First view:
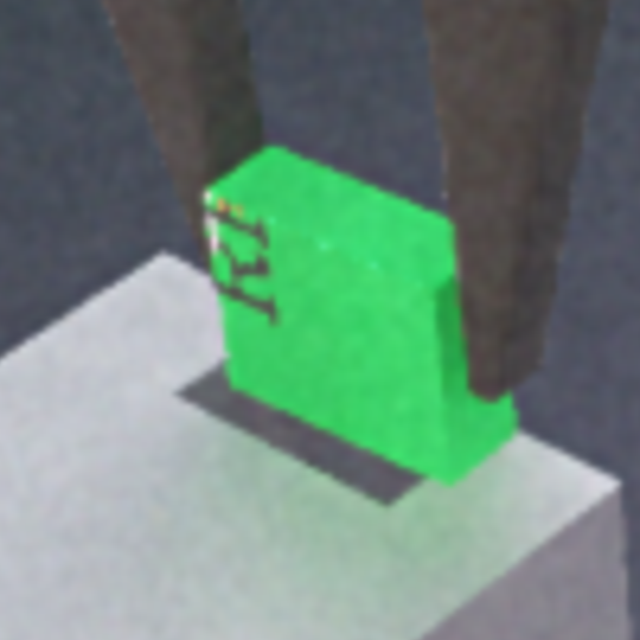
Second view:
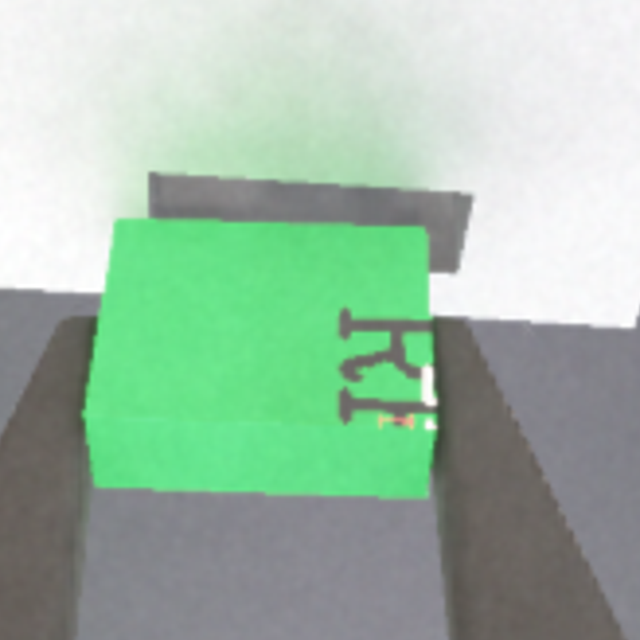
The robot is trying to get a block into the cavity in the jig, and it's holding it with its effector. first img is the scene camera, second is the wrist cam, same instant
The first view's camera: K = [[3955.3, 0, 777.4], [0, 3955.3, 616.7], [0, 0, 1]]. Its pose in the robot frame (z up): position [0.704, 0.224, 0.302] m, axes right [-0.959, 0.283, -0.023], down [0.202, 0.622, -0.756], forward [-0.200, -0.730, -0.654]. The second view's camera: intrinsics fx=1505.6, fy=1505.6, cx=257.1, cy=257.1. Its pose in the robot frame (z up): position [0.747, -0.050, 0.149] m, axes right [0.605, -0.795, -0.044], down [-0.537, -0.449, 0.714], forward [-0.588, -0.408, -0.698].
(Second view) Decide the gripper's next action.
Roll the block 3 degrees clockwise, as seen from its rear end. Move the block 3.7 mm right and 5.0 mm towards the camera. Then guide it straight in.

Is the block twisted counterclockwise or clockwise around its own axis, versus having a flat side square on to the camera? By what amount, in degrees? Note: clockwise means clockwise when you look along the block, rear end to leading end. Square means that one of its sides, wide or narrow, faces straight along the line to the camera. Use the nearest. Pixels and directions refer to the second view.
Counterclockwise, 2 degrees

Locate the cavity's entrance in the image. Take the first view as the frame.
(315, 423)

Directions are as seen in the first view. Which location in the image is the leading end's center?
(371, 410)

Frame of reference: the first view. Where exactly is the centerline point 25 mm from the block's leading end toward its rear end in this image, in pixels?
(350, 220)

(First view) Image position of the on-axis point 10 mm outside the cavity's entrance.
(306, 349)

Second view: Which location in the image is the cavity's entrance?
(307, 224)

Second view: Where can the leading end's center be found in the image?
(269, 259)

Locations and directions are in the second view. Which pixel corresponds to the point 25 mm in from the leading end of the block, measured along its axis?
(259, 455)

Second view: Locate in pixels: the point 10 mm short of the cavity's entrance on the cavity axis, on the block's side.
(304, 297)

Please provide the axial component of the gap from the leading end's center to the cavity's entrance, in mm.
0.2 mm

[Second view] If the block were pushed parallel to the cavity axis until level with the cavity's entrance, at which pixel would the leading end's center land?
(269, 257)

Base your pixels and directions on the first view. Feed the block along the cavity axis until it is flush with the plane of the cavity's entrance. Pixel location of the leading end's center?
(371, 412)

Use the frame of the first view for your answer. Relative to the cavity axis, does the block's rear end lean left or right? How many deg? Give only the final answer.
0 degrees
